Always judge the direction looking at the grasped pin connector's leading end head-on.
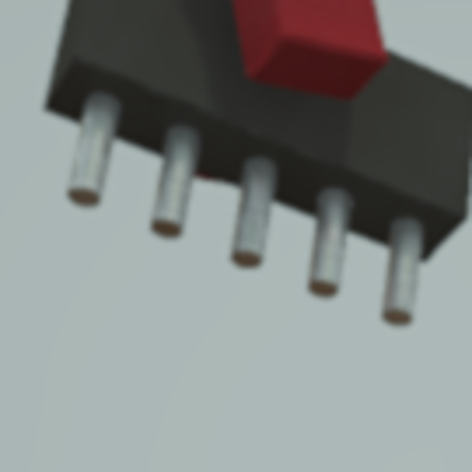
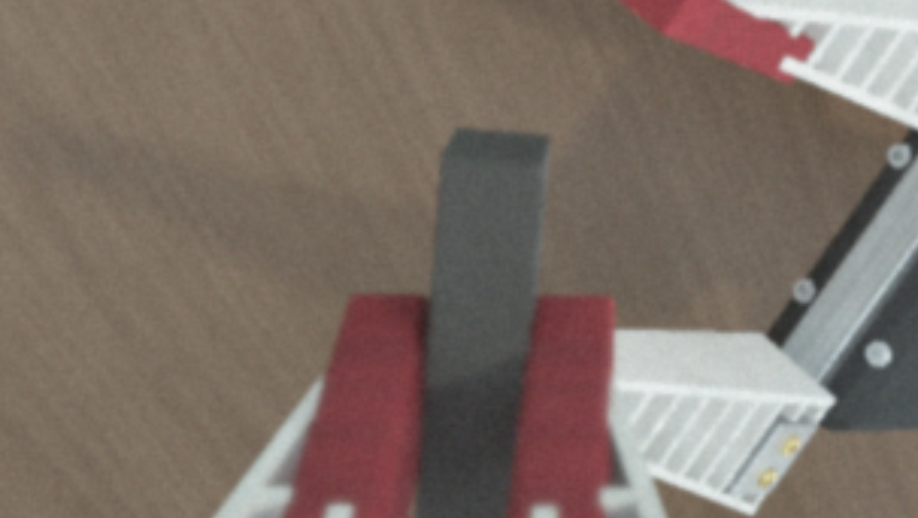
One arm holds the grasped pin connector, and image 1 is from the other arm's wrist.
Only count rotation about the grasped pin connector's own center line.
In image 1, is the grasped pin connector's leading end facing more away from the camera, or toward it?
Toward
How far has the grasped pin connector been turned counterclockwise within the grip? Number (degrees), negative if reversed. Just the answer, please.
5
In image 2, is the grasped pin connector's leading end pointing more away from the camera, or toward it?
Away
